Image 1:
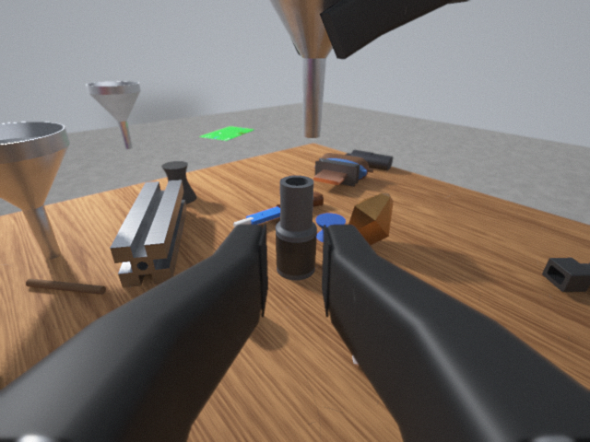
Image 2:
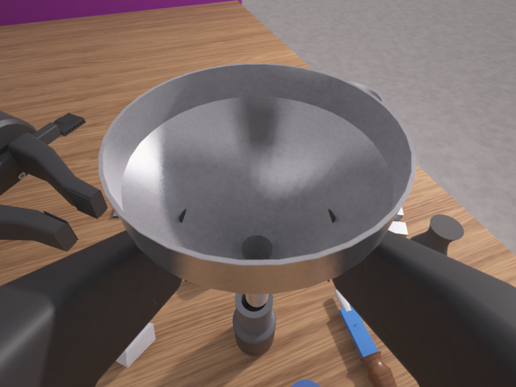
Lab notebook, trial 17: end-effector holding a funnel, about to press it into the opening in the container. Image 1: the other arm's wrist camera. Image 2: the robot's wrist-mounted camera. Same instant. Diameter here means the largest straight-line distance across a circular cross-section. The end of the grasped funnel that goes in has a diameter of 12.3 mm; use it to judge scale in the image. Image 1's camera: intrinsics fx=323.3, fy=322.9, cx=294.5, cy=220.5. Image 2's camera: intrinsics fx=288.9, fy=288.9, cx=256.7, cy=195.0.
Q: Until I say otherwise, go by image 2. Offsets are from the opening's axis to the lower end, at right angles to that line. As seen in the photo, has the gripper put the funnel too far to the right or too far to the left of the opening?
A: It has put it too far to the right.

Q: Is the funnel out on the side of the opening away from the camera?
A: No

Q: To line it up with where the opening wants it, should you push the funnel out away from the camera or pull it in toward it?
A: Push out

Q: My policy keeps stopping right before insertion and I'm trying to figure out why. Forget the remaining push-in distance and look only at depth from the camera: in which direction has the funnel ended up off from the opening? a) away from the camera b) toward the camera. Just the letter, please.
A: b
